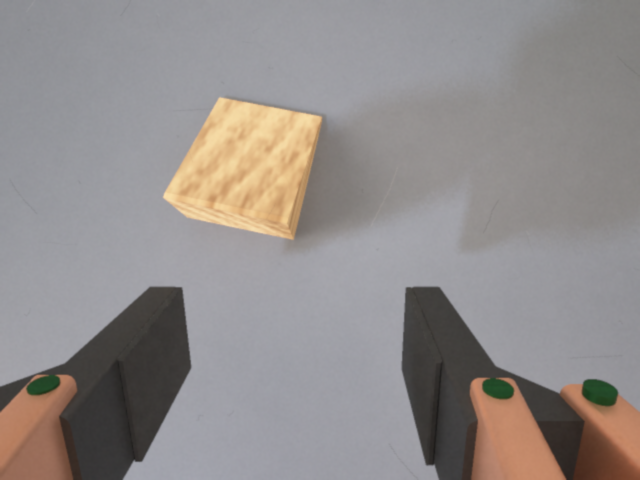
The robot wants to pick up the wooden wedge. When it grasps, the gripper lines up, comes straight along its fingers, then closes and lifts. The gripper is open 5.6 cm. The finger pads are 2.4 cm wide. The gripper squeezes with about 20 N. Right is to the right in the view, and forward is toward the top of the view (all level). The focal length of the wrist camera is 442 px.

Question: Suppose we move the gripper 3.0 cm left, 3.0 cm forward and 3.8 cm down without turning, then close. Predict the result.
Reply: It slips out as the fingers close.

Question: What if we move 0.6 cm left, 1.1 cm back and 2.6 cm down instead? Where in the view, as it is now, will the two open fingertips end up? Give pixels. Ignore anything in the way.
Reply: [192, 365] and [371, 366]

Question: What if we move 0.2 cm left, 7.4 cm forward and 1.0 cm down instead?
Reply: [205, 92] and [381, 89]

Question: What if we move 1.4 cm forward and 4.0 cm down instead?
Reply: [226, 291] and [383, 291]

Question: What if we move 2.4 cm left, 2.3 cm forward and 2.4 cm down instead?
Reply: [143, 258] and [314, 258]

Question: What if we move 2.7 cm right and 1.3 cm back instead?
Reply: [288, 381] and [512, 383]
